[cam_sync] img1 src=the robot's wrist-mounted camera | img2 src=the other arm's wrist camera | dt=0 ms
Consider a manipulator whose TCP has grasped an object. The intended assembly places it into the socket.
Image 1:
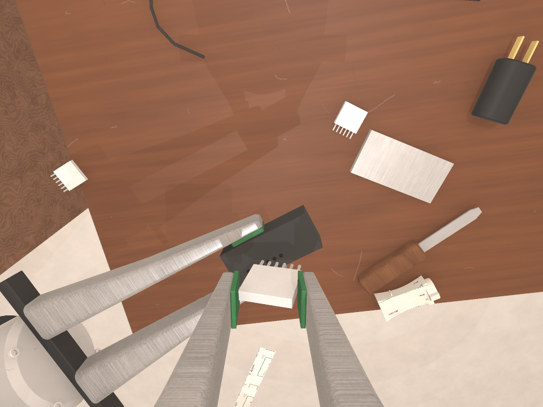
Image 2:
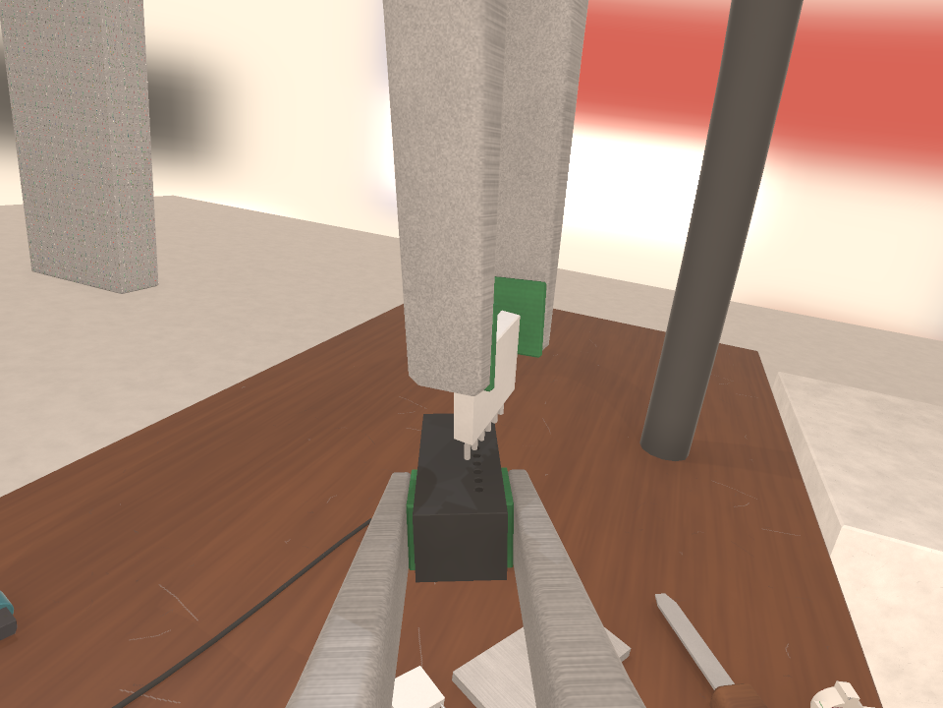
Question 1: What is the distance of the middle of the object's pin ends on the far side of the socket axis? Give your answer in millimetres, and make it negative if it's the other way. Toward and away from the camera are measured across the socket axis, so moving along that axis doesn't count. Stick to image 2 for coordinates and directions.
8
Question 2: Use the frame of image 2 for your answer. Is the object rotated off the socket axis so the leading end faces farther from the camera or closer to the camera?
farther
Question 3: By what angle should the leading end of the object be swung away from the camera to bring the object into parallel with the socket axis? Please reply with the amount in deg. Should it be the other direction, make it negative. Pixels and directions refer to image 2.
-14.4
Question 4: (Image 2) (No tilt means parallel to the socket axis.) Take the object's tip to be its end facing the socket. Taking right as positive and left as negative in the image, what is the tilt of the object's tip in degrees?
-1.9°
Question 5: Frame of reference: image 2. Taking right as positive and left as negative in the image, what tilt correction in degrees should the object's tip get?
1.9°
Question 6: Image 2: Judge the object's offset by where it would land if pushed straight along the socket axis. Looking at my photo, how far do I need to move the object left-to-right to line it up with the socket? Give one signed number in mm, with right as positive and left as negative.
-2 mm
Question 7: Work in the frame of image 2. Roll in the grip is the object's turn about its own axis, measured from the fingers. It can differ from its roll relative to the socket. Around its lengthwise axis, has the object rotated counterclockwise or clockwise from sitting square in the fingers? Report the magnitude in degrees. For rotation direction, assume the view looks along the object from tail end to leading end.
counterclockwise, 1.4 degrees
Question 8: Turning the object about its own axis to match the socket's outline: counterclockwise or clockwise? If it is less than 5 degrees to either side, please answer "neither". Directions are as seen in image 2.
counterclockwise
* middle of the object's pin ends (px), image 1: (280, 263)
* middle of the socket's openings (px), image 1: (264, 263)
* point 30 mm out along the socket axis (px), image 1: (258, 295)
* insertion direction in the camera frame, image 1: [0.06, -0.25, 0.97]
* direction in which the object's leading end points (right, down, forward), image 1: [0.26, -0.37, 0.89]
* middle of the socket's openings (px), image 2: (477, 467)
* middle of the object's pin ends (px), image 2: (484, 434)
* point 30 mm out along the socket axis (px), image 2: (476, 338)
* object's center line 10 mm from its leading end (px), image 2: (486, 400)
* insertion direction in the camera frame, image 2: [0.01, 0.94, 0.34]
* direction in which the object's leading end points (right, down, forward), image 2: [-0.02, 0.83, 0.56]
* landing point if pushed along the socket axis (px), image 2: (484, 449)
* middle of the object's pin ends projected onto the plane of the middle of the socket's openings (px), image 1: (281, 260)
